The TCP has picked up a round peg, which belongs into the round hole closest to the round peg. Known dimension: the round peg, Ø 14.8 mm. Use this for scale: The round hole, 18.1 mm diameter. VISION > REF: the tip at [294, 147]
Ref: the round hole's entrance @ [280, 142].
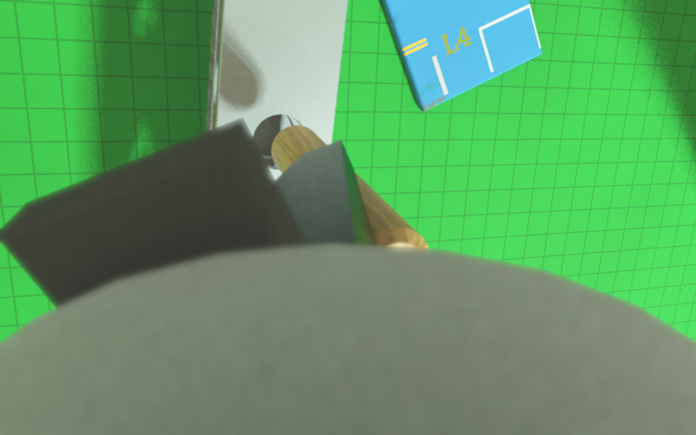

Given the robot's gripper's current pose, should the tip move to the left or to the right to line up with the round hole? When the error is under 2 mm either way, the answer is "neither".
neither
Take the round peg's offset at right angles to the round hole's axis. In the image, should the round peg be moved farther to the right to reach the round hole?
No
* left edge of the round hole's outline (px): [252, 143]
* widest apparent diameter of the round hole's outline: 56 px
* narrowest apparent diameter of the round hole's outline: 55 px
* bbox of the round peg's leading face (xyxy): [276, 130, 312, 165]
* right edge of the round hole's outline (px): [307, 141]
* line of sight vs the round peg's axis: 20°
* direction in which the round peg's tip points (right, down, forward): [-0.31, -0.38, 0.87]
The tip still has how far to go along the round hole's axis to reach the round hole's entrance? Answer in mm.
Can't tell exactly when looking along the axis: roughly 2 to 21 mm. A look from the side would help.
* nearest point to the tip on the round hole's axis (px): [289, 150]
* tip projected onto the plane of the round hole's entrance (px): [284, 140]
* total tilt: 6°
